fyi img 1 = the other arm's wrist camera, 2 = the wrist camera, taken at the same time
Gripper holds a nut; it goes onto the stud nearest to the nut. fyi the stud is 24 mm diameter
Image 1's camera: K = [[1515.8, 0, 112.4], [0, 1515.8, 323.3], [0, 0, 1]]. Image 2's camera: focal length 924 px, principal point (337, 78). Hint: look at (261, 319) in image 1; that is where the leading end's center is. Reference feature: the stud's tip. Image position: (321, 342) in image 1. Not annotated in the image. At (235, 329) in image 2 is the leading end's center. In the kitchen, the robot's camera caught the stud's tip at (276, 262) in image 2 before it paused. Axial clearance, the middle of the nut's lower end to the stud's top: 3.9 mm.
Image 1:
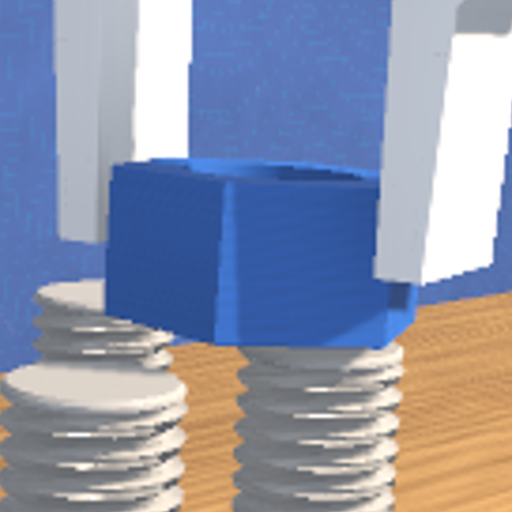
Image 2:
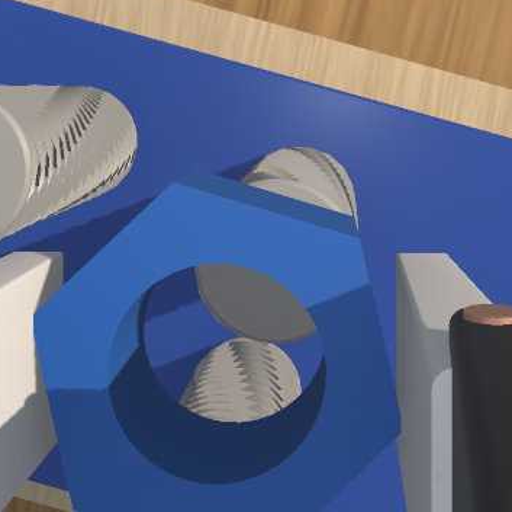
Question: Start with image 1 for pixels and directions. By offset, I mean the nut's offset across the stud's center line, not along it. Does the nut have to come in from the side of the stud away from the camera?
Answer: No
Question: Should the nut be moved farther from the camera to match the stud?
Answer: Yes
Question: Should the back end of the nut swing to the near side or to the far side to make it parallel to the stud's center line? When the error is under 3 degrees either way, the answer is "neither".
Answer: neither
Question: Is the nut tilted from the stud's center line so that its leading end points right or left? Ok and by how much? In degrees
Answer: Left, 1.3 degrees
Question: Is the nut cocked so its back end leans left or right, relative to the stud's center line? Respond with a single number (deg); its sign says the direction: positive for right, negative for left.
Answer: 1.3
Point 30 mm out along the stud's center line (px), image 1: (333, 129)
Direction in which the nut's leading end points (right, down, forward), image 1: [-0.06, 0.98, 0.18]
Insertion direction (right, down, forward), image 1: [-0.03, 0.98, 0.19]
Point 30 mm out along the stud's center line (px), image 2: (255, 315)
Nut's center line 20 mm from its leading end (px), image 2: (217, 372)
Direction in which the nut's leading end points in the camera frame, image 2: [-0.01, 0.03, 1.00]
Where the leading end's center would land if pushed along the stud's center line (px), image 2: (238, 322)
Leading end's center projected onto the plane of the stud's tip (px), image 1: (260, 346)
